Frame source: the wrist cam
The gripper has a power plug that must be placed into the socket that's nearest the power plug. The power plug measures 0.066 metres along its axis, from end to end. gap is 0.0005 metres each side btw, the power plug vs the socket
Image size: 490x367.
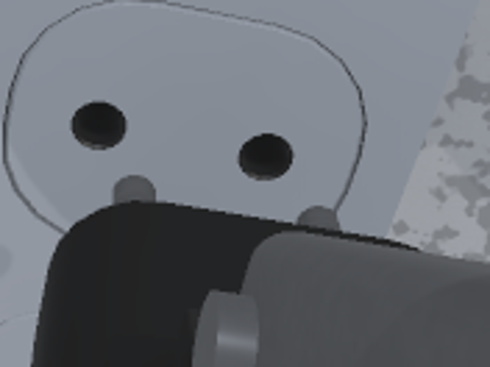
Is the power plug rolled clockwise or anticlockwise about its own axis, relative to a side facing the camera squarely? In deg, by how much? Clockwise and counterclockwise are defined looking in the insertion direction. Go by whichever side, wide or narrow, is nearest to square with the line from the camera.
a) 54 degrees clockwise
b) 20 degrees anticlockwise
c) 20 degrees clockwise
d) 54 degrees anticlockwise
c

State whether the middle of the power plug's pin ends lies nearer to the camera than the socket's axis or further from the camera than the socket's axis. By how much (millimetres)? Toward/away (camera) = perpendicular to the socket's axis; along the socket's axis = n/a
1.1 mm further

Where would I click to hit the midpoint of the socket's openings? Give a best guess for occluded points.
(183, 142)

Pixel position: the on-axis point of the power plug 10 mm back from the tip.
(233, 265)

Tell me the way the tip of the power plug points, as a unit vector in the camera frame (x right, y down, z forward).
[0.00, -0.47, 0.88]

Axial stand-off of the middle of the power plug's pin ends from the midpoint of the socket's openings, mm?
11.9 mm

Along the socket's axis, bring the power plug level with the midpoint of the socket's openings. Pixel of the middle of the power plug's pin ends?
(218, 147)

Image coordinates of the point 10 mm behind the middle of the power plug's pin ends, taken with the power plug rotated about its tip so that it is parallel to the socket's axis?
(233, 265)
